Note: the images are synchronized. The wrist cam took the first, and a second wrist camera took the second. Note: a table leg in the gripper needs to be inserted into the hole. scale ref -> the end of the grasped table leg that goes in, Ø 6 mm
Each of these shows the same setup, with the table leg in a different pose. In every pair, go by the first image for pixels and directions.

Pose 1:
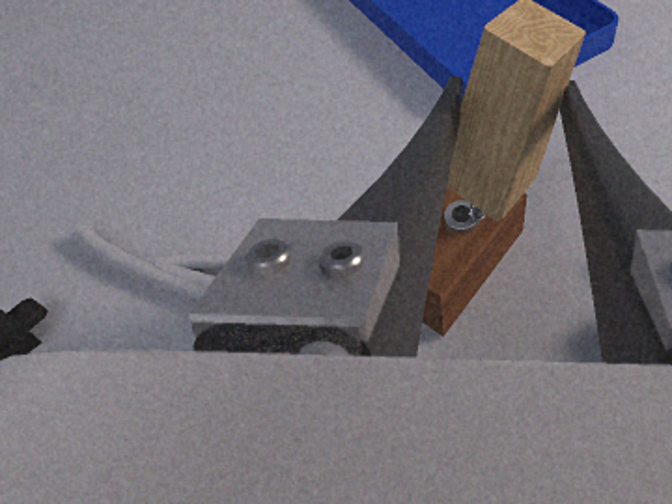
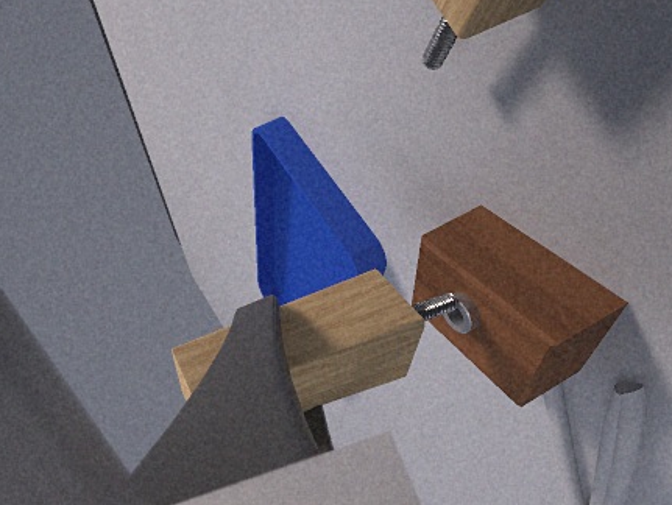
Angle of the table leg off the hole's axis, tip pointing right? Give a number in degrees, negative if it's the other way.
-9
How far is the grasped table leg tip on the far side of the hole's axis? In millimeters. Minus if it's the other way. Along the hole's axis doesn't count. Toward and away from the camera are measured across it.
-0.8
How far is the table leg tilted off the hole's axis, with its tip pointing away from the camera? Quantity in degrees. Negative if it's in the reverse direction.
3
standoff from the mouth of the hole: 0.6 mm

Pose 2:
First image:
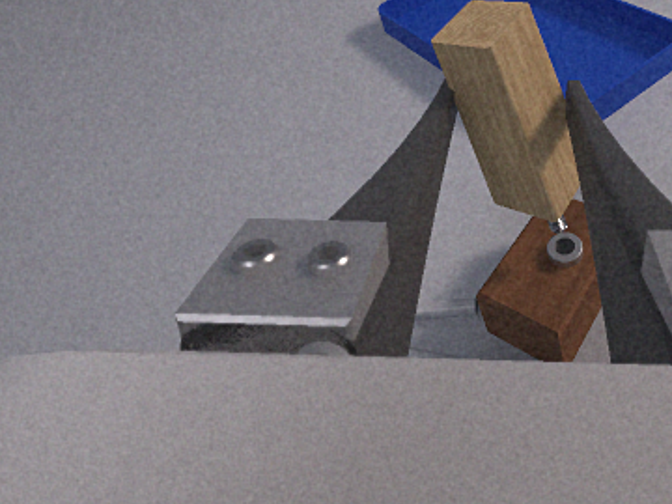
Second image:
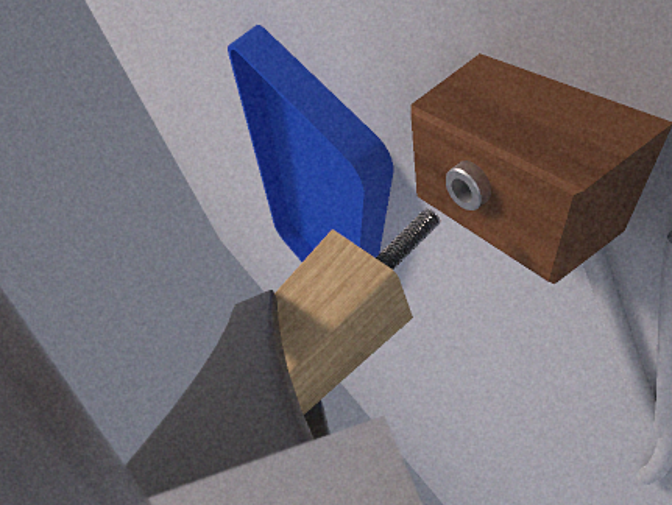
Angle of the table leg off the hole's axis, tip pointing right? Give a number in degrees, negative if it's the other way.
9
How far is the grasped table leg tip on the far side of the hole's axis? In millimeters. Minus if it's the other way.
1.0
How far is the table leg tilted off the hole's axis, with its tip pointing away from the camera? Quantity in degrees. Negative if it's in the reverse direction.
-1
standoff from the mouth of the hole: 9.7 mm

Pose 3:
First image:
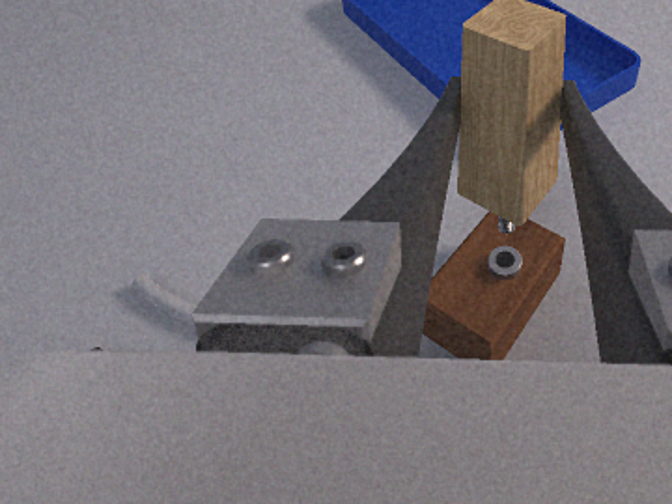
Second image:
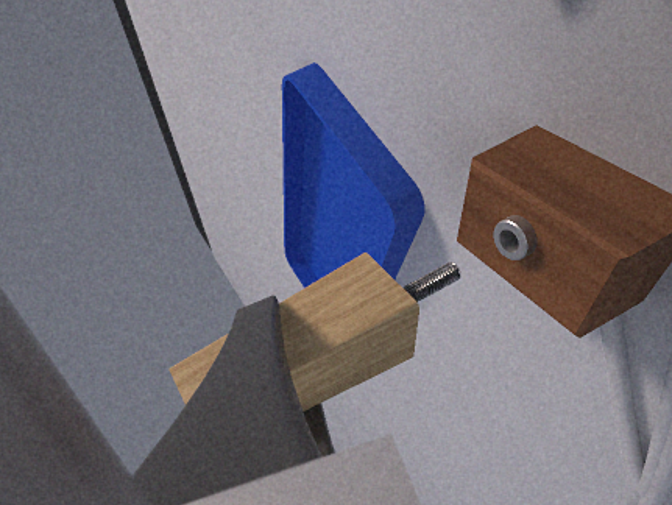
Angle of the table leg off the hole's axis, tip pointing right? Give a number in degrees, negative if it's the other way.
0
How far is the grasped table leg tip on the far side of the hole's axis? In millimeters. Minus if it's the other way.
0.0
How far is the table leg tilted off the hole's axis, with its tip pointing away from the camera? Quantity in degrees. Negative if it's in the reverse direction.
0
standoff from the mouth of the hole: 19.2 mm

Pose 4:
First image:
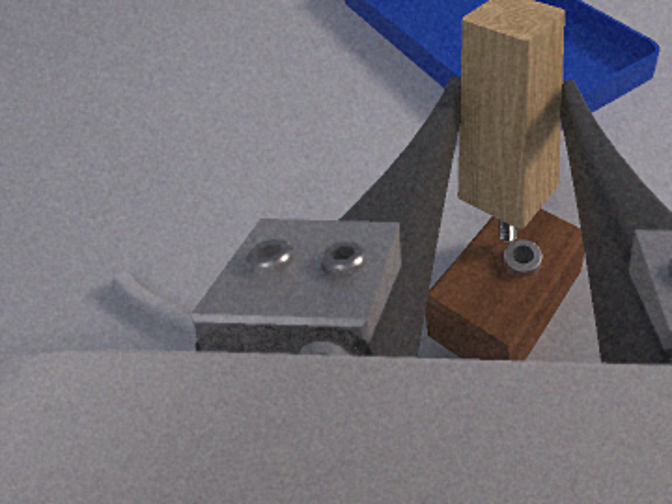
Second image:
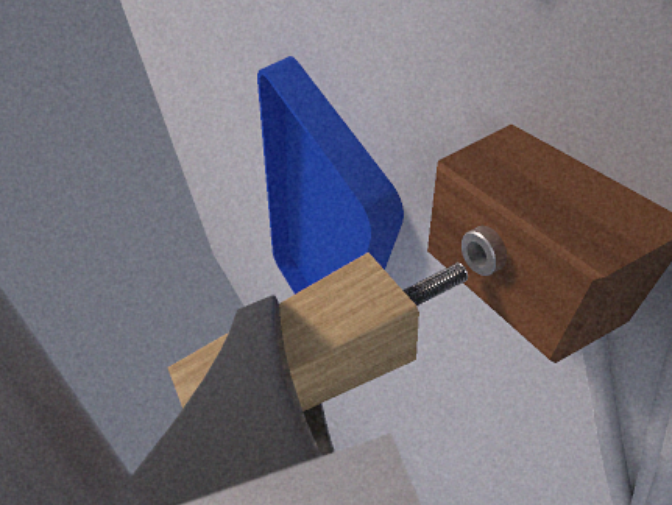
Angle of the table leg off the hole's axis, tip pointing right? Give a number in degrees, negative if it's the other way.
1
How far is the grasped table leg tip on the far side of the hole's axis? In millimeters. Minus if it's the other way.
6.1
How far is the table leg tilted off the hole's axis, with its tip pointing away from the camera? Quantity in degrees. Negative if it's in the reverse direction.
-3
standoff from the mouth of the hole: 1.2 mm

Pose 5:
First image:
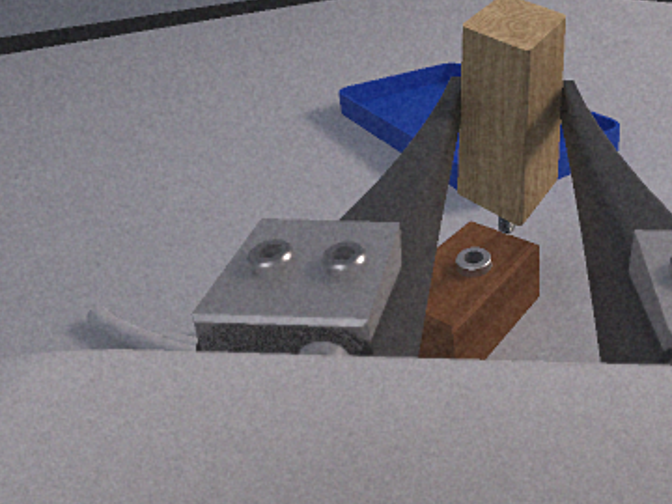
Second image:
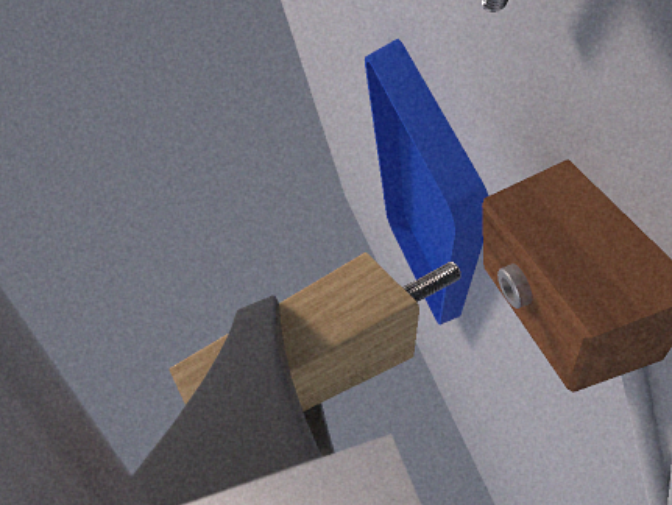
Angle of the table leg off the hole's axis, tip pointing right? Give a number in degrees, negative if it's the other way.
-2
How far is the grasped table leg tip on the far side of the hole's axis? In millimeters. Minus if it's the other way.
-0.8
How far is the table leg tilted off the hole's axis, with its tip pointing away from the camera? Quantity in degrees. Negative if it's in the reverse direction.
20
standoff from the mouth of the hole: 12.2 mm

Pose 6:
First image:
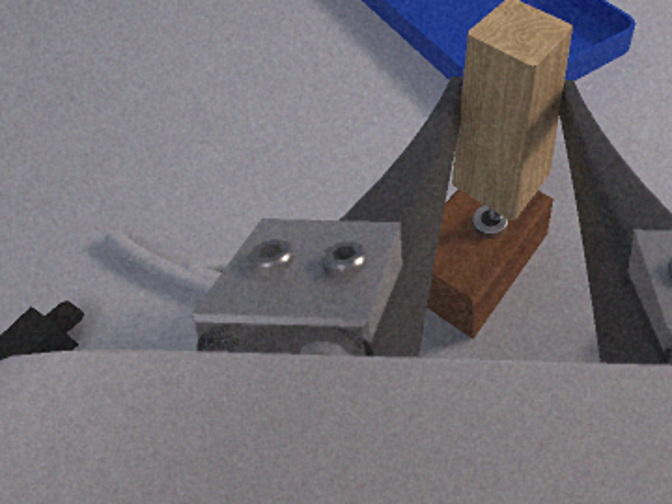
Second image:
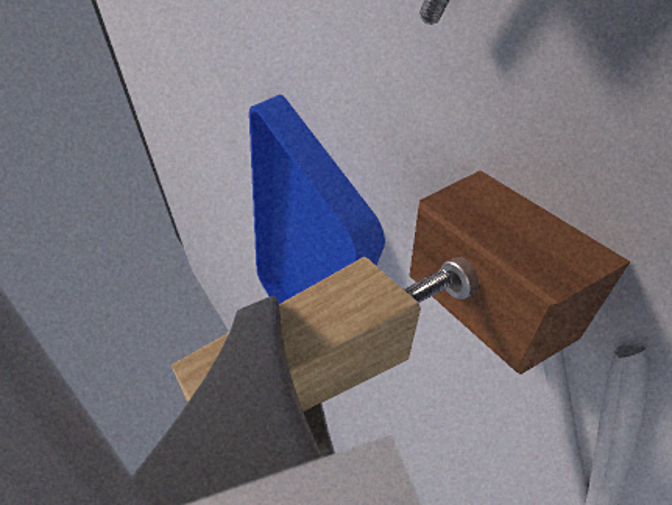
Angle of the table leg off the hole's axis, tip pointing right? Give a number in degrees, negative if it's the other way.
-2
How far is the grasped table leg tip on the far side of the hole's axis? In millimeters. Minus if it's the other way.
0.0
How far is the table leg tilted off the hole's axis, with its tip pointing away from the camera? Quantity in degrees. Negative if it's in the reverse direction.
4
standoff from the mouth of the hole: 2.7 mm
